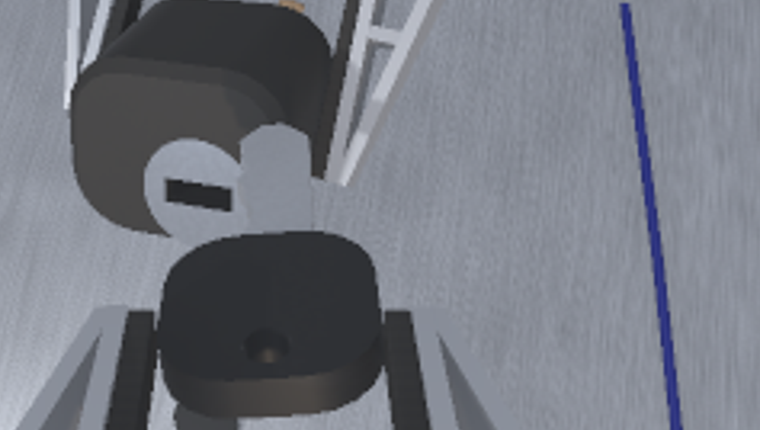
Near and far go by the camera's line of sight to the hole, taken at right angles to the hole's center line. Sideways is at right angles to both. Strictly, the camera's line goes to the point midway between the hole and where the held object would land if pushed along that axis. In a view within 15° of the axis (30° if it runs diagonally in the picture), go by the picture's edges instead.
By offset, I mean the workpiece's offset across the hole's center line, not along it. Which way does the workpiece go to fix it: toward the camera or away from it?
Away from the camera, 13 mm.
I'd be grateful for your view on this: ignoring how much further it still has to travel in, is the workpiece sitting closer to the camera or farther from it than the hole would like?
closer
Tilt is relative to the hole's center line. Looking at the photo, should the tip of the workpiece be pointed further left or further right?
It should be pointed further right.
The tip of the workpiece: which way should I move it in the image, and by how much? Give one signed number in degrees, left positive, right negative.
-14.7°
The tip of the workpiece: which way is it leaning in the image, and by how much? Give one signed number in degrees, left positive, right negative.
14.7°
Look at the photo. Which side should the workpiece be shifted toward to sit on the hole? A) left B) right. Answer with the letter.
A
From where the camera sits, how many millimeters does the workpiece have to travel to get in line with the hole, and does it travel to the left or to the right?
3 mm, to the left
